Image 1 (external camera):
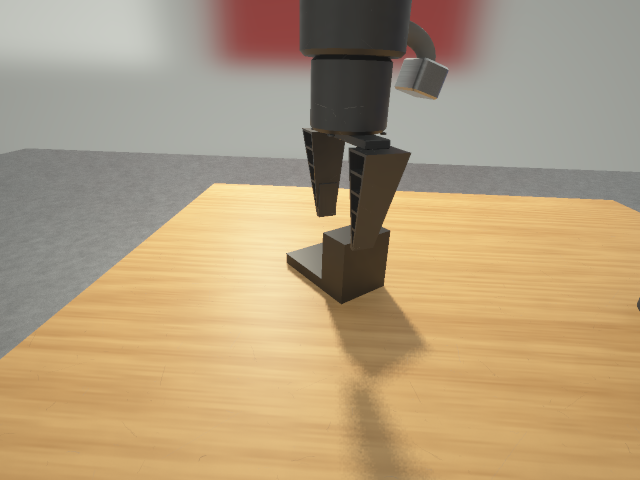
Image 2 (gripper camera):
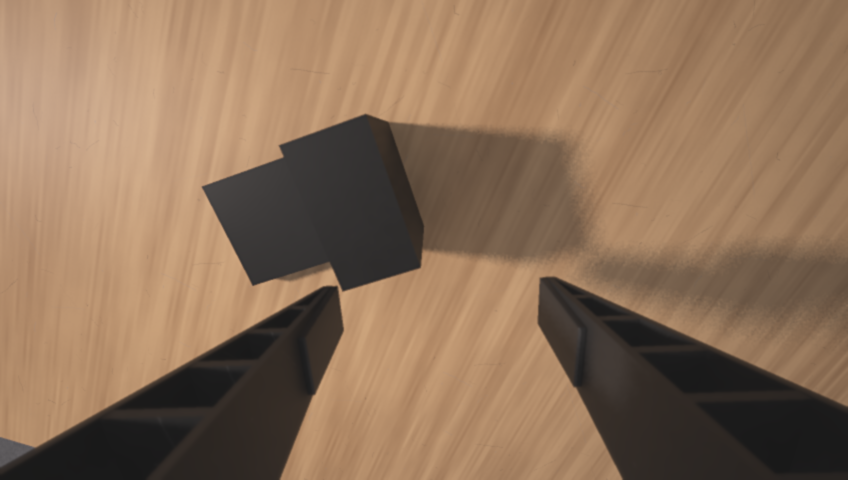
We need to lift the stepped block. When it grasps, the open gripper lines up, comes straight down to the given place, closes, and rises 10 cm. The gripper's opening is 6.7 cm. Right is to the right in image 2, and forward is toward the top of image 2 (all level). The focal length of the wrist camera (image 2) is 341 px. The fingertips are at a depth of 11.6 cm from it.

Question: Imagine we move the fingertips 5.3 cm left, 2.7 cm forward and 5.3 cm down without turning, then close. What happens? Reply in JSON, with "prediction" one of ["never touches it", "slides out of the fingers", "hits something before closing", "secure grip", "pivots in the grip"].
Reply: {"prediction": "hits something before closing"}
